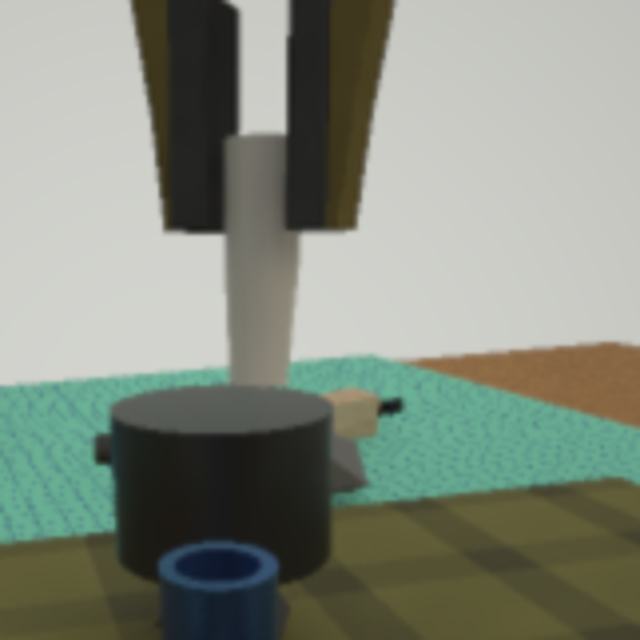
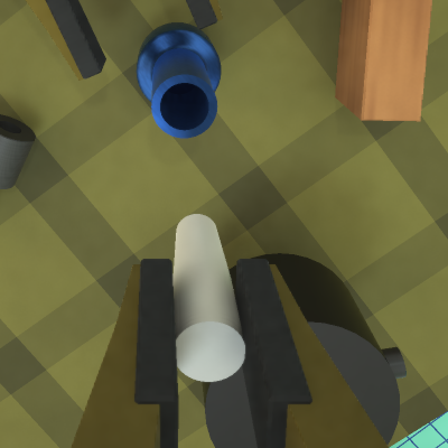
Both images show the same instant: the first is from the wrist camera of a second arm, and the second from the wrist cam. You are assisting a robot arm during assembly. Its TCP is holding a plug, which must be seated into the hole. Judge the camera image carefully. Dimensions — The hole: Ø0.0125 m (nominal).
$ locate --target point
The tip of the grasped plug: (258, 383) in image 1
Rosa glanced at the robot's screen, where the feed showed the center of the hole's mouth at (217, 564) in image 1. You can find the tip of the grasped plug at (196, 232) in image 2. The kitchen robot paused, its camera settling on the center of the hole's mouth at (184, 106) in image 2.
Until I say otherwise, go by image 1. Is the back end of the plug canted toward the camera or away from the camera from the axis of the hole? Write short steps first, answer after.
If it were straight, the plug would be seen about 79° from end-on
It's seen about 84° from end-on
Its back end leans 84 - 79 = 5° away from the camera, so its tip points toward the camera
Answer: Away
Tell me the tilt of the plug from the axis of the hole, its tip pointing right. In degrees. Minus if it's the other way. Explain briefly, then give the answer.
Tip at (258, 383)
30 mm back along its center line: (263, 187)
If it were straight, that would be at (257, 186)
The difference has a component of 6.7 px right
At about 6.63 px/mm, that's 6.7 / 6.63 = 1.0 mm
Its back end leans asin(1.0 / 30) = 2° that way, so its tip points left
Answer: -2
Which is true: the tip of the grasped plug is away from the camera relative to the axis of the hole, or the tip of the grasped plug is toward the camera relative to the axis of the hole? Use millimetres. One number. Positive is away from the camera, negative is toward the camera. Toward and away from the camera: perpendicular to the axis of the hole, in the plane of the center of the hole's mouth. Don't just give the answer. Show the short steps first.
Image 1: tip at (258, 383), hole at (217, 564)
Image 2: tip at (196, 232), hole at (184, 106)
Let g be the gap along the axis, d the offset away from image 1's camera, and s the offset to the right in image 1
s ≈ 6.3 mm
In image 1 it looks 28.5 mm out along the axis: 0.92 g + 0.39 d - 0.01 s = 28.5
In image 2 it looks 28.4 mm out along the axis: 0.27 g + 0.94 d + 0.18 s = 28.4
Solving: g = 21.4 mm, d = 22.9 mm
Answer: 22.9
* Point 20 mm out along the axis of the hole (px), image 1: (215, 426)
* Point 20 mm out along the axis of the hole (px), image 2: (188, 130)
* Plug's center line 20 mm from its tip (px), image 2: (202, 288)
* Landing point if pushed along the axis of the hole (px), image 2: (191, 193)
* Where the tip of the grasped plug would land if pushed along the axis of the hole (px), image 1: (258, 510)
